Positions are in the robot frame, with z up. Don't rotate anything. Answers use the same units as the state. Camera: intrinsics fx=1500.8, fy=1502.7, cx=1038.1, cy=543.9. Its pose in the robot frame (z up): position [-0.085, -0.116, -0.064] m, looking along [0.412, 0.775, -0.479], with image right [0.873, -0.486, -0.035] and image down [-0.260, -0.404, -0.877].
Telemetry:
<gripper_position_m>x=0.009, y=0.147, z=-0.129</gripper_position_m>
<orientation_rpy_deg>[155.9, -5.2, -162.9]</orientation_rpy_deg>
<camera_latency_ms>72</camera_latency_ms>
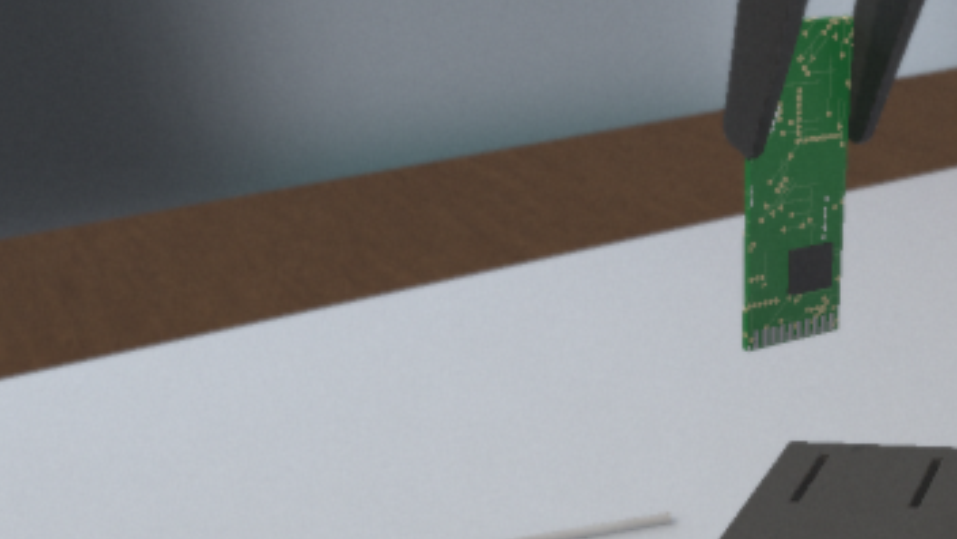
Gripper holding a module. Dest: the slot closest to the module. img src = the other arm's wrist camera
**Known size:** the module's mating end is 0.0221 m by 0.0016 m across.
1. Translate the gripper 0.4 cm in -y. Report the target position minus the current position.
x=0.000, y=-0.004, z=0.000
